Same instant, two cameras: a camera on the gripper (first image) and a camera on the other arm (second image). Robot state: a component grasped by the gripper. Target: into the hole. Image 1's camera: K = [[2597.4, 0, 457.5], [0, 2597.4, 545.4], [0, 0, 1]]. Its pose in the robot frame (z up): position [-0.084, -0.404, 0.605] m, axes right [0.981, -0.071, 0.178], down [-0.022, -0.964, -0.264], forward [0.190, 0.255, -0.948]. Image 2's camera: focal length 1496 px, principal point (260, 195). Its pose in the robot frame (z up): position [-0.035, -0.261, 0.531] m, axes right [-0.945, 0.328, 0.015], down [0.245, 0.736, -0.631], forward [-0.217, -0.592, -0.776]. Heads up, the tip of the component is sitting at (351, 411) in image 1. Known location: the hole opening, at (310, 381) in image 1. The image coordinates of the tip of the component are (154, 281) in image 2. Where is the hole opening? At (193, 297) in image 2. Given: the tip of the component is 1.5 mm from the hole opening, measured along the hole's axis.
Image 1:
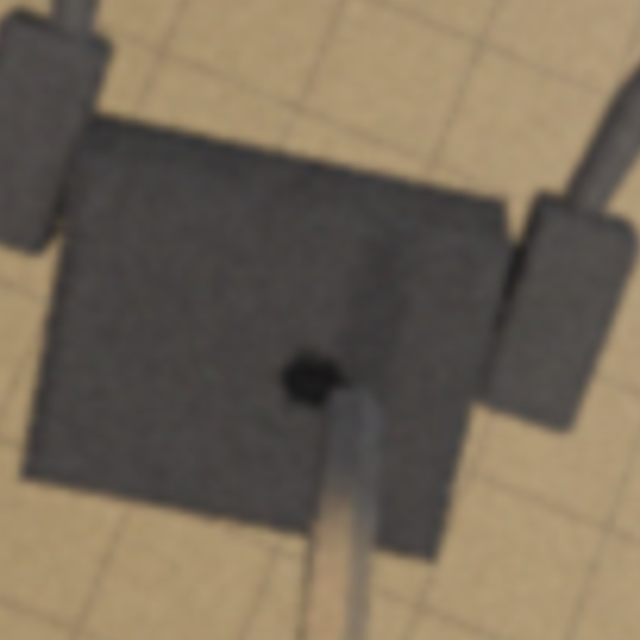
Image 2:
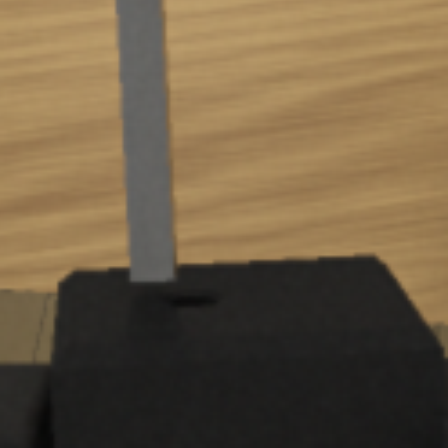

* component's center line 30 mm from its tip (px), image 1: (334, 602)
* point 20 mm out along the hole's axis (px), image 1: (301, 469)
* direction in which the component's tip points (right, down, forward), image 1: [0.00, -0.47, 0.88]
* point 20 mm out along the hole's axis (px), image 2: (185, 87)
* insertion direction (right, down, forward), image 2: [0.02, 0.97, 0.22]
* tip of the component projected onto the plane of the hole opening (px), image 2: (155, 296)
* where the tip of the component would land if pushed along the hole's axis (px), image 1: (352, 405)

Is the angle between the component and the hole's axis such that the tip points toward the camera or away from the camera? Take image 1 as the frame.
toward

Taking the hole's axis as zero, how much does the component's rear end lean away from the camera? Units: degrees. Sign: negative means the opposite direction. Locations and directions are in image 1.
6.8

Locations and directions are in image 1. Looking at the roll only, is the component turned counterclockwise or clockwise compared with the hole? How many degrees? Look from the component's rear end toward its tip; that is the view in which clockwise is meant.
counterclockwise, 19.2°

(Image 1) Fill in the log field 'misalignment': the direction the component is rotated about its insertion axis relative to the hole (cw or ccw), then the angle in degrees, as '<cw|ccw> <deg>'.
ccw 19.2
